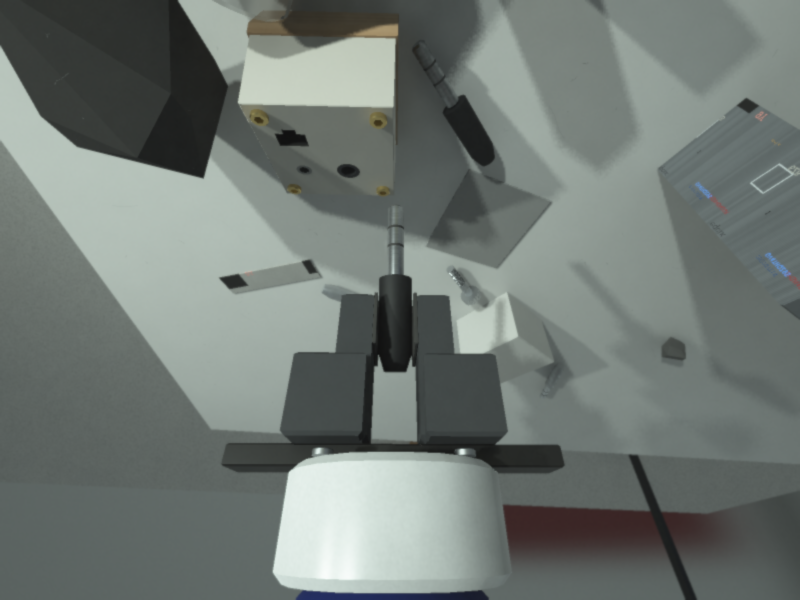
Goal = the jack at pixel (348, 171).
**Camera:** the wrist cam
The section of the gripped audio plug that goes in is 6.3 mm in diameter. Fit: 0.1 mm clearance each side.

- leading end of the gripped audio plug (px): (395, 207)
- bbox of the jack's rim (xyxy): [341, 166, 355, 175]
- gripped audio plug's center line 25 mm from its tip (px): (395, 266)
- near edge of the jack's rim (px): (348, 166)
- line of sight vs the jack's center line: 55 deg
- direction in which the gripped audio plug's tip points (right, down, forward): [0.00, -0.97, 0.24]
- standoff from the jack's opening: 24.4 mm
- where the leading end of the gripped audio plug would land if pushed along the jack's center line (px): (397, 155)
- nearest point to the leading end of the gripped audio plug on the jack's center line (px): (345, 220)
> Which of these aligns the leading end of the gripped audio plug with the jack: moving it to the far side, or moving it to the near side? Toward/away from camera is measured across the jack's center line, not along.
far side
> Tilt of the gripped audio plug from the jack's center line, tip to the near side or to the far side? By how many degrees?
near side, 1 deg
